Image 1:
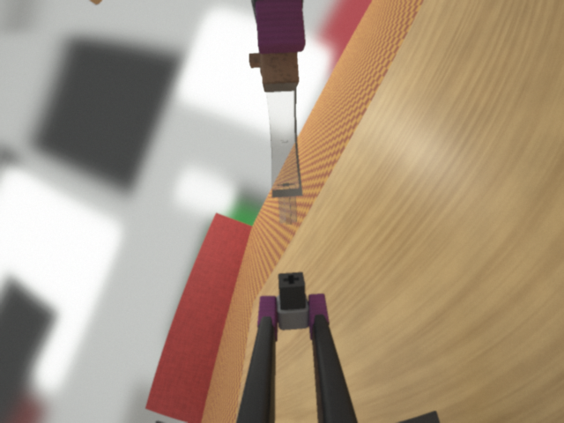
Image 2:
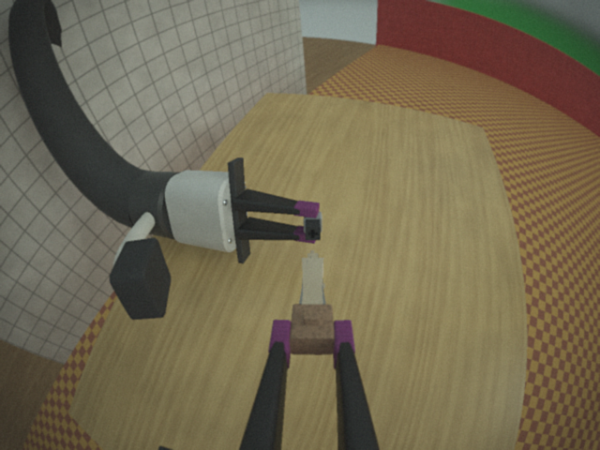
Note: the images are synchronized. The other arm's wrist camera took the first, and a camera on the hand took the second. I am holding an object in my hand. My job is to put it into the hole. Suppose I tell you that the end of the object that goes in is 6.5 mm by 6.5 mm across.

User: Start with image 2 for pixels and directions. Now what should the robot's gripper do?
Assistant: It's lined up and straight, so slide it straight in.
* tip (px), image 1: (288, 221)
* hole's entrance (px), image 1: (291, 279)
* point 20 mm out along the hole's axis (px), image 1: (289, 236)
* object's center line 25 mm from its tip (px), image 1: (284, 155)
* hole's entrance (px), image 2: (312, 233)
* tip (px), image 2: (312, 254)
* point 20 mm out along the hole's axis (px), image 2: (312, 248)
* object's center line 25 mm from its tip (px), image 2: (312, 279)
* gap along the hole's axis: 26 mm
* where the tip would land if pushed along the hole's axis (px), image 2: (312, 233)
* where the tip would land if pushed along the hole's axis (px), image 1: (291, 279)
